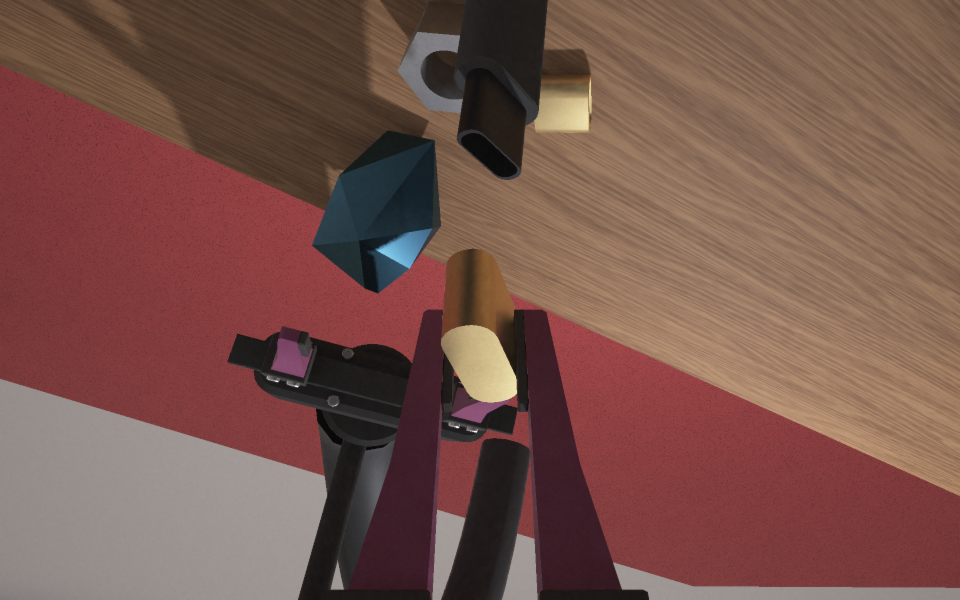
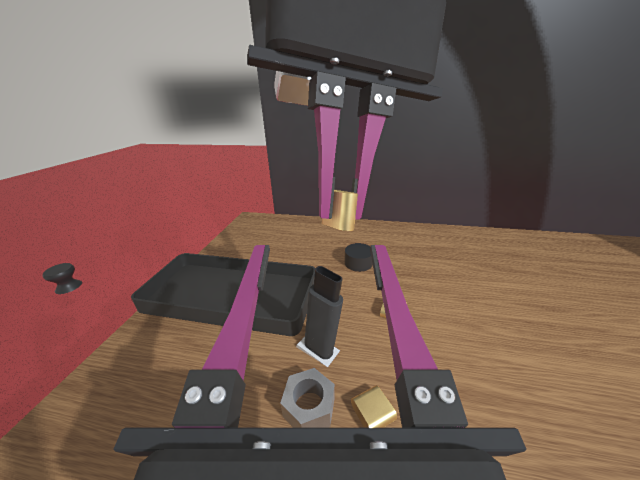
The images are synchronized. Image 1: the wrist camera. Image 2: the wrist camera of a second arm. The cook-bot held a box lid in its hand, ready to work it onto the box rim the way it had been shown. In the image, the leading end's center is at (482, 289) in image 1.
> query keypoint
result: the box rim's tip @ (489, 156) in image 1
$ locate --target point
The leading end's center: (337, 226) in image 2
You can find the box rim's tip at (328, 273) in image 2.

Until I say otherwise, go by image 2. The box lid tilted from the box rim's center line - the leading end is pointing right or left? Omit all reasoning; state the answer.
right
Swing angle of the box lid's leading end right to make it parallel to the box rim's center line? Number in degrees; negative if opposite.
-3
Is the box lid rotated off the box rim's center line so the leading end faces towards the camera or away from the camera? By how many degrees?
21° towards
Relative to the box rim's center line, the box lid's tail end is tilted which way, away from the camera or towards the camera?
away
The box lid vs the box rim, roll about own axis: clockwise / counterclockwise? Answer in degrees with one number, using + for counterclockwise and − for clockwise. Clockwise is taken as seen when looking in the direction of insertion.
-19
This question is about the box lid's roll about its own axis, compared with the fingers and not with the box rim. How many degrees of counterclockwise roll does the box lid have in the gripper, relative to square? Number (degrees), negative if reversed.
18
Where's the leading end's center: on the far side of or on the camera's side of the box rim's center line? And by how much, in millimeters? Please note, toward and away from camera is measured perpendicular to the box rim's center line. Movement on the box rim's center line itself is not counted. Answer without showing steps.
2 mm to the far side
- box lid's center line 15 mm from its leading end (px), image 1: (481, 334)
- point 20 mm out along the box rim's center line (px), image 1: (482, 215)
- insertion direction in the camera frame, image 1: [0.10, -0.90, 0.42]
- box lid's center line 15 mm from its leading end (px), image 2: (339, 205)
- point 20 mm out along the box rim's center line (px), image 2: (331, 253)
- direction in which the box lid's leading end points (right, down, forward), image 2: [-0.08, 0.97, 0.24]
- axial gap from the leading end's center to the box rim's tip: 43 mm
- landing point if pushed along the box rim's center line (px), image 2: (330, 272)
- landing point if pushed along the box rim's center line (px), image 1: (497, 153)
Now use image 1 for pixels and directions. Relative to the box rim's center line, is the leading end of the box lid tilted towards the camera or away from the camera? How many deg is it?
20° away
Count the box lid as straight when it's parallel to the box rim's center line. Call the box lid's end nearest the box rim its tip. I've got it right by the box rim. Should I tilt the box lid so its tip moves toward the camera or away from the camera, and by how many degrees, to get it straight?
Tip toward the camera, 20°
